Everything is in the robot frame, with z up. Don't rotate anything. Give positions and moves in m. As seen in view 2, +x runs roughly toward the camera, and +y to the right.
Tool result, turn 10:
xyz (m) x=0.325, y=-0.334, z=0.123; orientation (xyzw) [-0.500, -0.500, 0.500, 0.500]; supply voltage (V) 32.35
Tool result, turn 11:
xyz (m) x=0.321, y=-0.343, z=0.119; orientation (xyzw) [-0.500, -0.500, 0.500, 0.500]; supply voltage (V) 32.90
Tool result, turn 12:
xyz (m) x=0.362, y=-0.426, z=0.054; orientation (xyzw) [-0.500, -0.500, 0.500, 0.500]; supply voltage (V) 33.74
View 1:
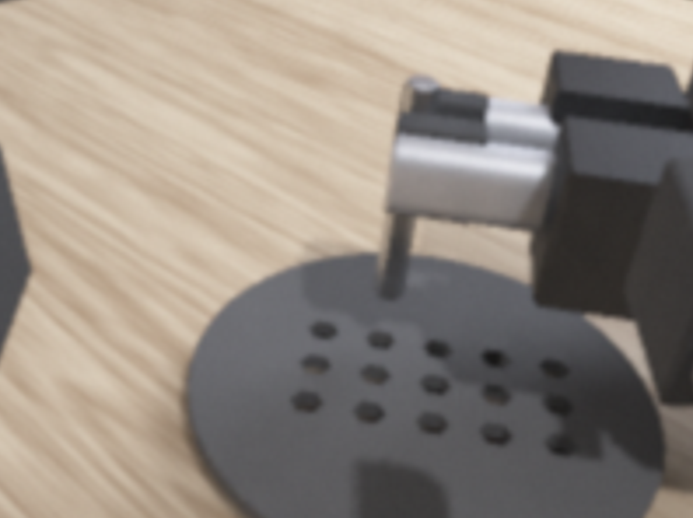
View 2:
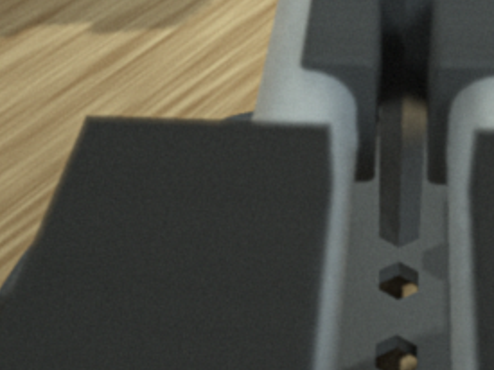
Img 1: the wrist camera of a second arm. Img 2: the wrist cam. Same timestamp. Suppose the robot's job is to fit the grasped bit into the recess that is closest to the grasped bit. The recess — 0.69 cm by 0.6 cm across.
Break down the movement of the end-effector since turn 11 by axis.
x=0.041, y=-0.083, z=-0.065

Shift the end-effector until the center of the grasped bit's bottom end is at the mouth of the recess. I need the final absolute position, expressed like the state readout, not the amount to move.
x=0.362, y=-0.426, z=0.042

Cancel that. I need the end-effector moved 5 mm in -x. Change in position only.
x=-0.005, y=0.000, z=0.000
